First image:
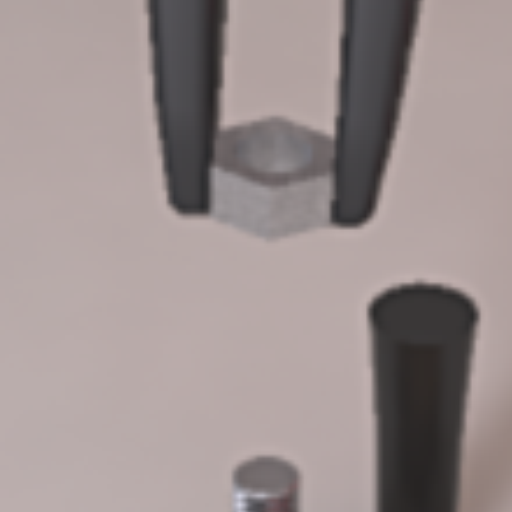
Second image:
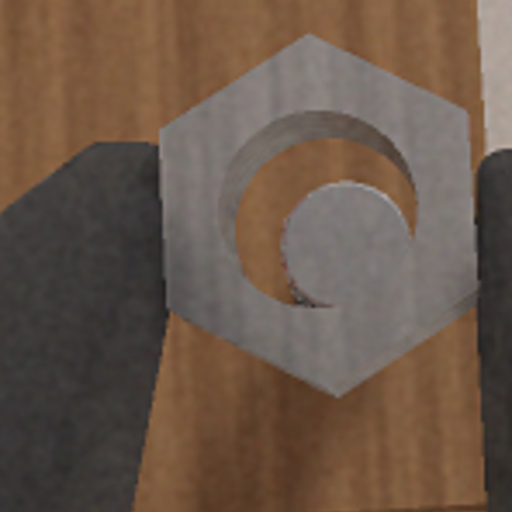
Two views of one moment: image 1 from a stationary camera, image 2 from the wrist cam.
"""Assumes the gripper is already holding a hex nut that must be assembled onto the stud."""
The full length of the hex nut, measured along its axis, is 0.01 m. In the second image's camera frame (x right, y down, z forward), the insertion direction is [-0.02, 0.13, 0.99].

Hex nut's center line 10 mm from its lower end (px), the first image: [274, 152]
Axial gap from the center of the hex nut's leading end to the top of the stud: 51 mm
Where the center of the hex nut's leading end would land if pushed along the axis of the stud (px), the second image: [342, 298]
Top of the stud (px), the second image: [346, 246]
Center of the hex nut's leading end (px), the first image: [271, 204]
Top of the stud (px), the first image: [266, 475]
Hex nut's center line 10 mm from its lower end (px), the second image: [317, 209]
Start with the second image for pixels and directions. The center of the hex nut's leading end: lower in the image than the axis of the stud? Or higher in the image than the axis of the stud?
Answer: Lower
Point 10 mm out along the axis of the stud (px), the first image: [266, 427]
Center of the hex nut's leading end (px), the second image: [328, 230]
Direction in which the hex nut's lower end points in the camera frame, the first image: [-0.10, 0.82, 0.57]
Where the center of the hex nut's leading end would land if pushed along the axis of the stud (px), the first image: [270, 459]
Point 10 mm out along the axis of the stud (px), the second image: [344, 232]
